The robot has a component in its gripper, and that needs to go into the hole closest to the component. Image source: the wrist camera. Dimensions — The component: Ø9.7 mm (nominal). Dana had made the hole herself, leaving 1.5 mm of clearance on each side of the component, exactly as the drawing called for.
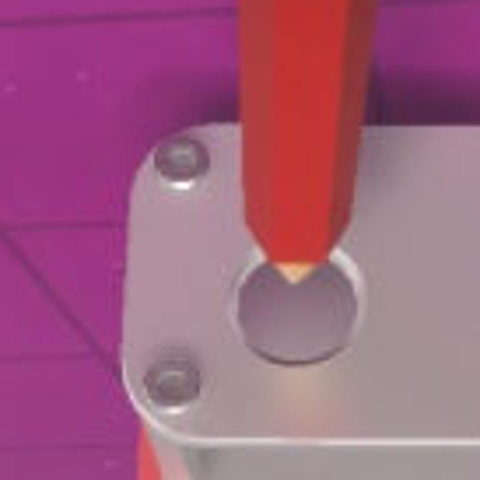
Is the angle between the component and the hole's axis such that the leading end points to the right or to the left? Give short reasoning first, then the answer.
Leading end at (294, 279)
50 mm back along its center line: (305, 38)
If it were straight, that would be at (277, 39)
The difference has a component of 28.4 px to the right
At about 13.78 px/mm, that's 28.4 / 13.78 = 2.1 mm
Its back end leans asin(2.1 / 50) = 2° that way, so its leading end points to the left
Answer: left

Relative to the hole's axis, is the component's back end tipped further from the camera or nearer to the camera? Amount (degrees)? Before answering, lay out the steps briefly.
Leading end at (294, 279)
50 mm back along its center line: (305, 38)
If it were straight, that would be at (277, 39)
The difference has a component of 0.4 px nearer to the camera
At about 12.27 px/mm, that's 0.4 / 12.27 = 0.0 mm
Its back end leans asin(0.0 / 50) = 0° that way
Answer: 0°

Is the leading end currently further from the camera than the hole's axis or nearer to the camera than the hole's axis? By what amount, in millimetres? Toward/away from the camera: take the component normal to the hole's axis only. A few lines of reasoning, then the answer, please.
Leading end at (294, 279), hole at (296, 299)
Gap along the axis ≈ 7.9 mm
Pushed straight in, it lands at (296, 306)
Its miss has a component of 6.5 px nearer to the camera
Scale that way ≈ 9.15 px/mm
Offset = 6.5 / 9.15 = 0.7 mm
Answer: nearer, 0.7 mm
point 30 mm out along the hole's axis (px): (288, 183)
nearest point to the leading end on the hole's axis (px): (294, 272)
